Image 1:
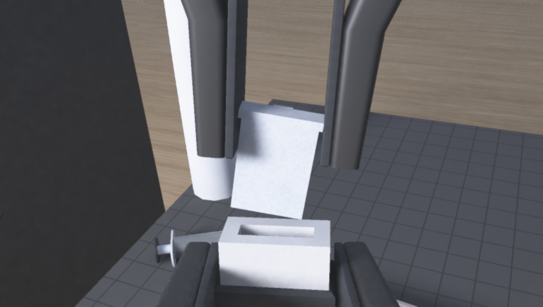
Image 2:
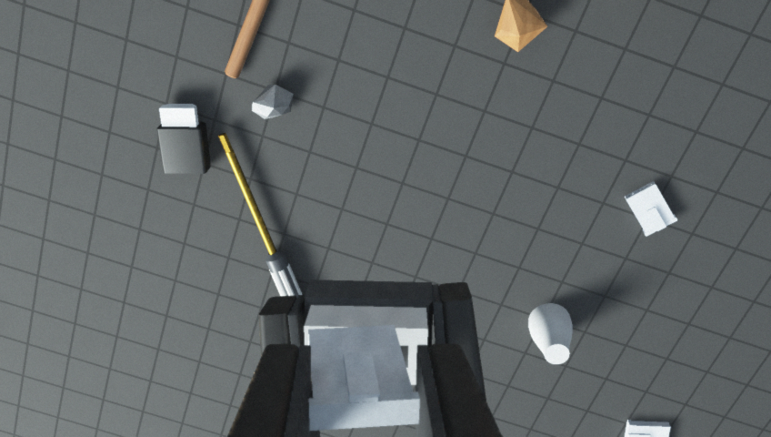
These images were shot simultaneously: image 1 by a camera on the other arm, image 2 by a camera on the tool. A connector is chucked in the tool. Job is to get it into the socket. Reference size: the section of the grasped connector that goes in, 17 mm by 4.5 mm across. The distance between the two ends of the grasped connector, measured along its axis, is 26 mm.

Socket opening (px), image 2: (365, 355)
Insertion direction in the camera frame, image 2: [0.03, -0.26, 0.96]
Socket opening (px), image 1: (276, 231)
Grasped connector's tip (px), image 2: (351, 336)
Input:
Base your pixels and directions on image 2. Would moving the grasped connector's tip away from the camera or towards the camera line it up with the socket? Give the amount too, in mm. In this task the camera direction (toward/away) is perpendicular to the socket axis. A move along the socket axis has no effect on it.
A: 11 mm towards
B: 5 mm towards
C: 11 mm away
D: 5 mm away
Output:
D
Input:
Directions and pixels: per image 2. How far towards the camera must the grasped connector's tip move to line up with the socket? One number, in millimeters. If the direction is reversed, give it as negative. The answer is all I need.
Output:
-5
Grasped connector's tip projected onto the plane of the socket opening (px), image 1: (267, 219)
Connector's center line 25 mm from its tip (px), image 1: (282, 114)
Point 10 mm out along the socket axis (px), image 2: (363, 378)
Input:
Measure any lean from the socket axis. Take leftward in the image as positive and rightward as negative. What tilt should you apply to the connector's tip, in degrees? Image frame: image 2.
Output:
-10°
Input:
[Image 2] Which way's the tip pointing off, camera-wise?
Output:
Toward the camera.
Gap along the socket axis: 3 mm
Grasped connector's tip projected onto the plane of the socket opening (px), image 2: (352, 330)
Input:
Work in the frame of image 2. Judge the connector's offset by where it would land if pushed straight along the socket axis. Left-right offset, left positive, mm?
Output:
3 mm
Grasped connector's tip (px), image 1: (266, 208)
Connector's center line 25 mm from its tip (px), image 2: (364, 412)
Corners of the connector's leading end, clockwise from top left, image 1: (233, 197), (302, 209), (301, 220), (230, 207)
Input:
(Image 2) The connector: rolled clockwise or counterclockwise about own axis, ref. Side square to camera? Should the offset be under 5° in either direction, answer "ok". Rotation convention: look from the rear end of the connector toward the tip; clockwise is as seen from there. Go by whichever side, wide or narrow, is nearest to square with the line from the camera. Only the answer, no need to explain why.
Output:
Clockwise
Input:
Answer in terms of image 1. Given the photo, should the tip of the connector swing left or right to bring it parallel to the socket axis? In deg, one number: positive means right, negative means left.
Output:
+8
